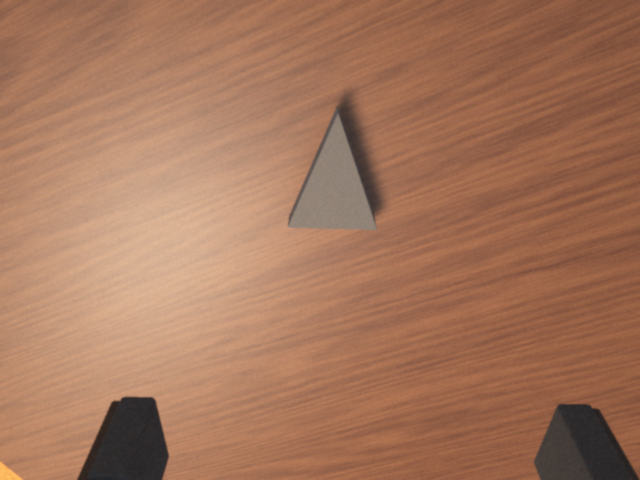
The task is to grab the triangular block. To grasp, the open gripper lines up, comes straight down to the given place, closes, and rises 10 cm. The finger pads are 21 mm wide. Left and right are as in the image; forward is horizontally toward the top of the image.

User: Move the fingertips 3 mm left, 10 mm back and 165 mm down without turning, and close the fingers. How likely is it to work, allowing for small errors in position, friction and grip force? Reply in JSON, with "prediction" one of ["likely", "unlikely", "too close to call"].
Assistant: {"prediction": "too close to call"}
